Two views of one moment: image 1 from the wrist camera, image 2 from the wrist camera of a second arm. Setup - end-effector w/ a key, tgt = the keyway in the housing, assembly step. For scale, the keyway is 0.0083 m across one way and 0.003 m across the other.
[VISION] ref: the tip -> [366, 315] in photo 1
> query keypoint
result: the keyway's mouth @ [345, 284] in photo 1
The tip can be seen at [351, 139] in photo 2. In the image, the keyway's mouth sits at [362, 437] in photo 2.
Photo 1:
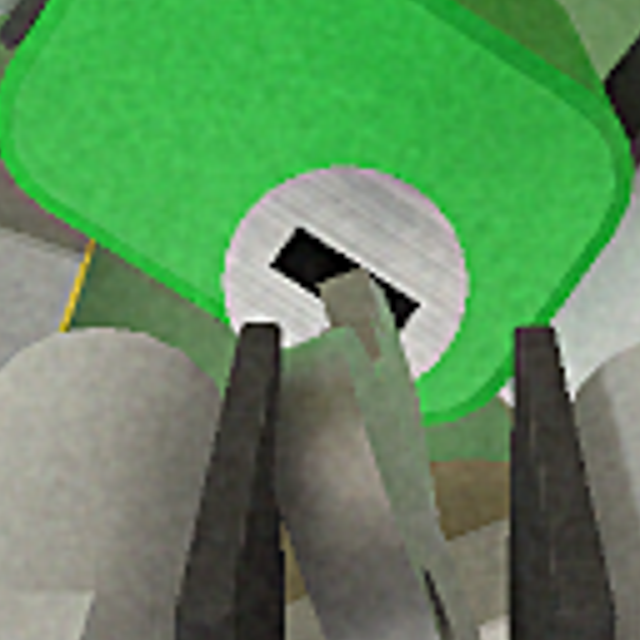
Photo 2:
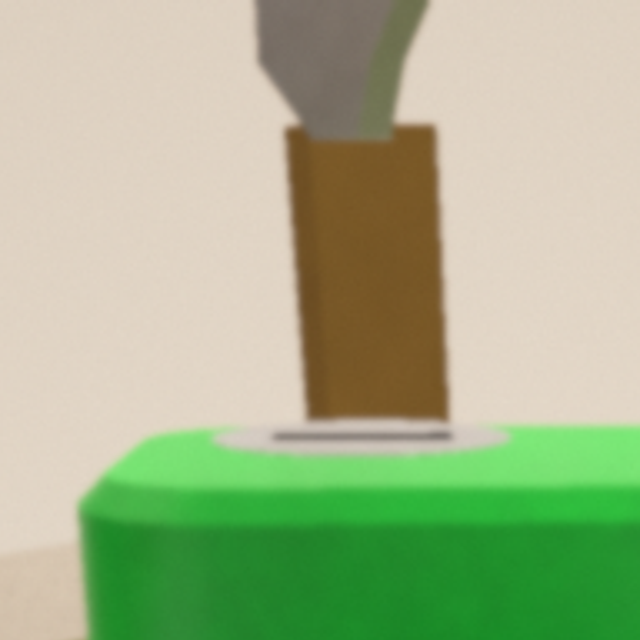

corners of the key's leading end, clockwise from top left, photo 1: [336, 303], [380, 287], [396, 328], [352, 344]
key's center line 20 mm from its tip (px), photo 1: [377, 429]
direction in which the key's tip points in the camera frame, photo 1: [-0.03, -0.27, 0.96]
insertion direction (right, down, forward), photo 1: [0.01, -0.29, 0.96]
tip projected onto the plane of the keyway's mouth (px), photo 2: [359, 443]
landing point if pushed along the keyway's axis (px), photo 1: [368, 254]
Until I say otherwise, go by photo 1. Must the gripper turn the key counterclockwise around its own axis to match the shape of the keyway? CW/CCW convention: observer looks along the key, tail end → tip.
yes
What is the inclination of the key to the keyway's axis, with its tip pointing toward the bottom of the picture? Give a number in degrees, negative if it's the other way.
2
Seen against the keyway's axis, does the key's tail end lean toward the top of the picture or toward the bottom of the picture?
up
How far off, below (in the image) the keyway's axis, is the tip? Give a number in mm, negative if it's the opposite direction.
-2
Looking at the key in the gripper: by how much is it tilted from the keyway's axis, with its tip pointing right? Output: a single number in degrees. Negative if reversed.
-2
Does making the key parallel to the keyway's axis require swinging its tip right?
yes
